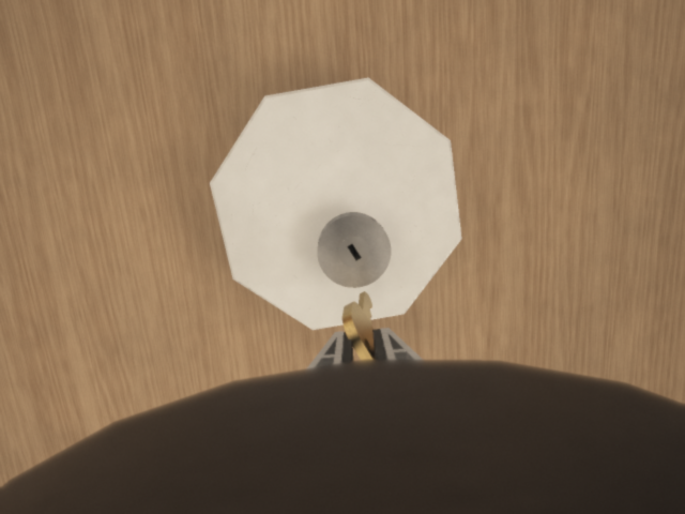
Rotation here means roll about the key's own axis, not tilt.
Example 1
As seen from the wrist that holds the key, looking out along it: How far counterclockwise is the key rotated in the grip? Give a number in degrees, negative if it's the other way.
+24.6
